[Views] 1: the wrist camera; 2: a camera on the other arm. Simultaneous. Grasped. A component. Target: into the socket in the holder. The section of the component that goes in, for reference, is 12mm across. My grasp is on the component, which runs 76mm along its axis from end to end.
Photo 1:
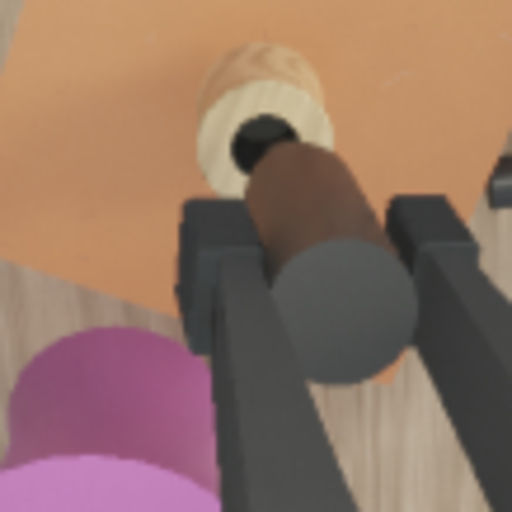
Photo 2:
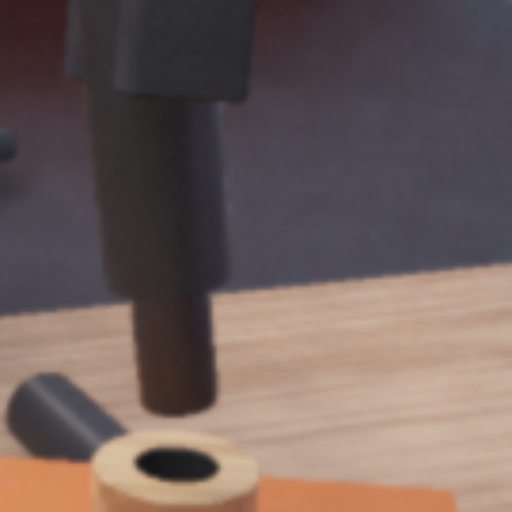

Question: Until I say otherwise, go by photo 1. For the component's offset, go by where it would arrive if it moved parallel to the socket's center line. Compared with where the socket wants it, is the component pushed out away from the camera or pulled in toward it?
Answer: Pushed out
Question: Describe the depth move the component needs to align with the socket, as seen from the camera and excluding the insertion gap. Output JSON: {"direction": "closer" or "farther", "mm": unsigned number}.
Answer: {"direction": "closer", "mm": 1.8}
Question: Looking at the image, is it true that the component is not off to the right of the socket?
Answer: No
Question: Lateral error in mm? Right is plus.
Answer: 3.9 mm
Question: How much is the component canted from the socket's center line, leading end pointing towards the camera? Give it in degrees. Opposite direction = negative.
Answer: -9
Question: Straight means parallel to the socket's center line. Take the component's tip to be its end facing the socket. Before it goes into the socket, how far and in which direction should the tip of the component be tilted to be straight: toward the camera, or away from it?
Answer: 9° toward the camera
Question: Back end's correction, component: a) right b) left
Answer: b
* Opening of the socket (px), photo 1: (265, 148)
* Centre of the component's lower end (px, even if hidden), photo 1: (290, 171)
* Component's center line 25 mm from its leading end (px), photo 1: (303, 207)
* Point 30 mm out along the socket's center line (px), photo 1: (273, 214)
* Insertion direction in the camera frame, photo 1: [0.16, -0.30, 0.94]
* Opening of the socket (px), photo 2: (177, 464)
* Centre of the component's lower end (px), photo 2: (179, 401)
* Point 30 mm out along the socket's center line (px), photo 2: (192, 277)
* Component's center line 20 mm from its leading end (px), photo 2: (168, 278)
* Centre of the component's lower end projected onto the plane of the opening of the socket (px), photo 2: (175, 452)
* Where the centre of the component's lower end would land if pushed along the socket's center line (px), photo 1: (287, 154)
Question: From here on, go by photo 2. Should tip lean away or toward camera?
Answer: toward
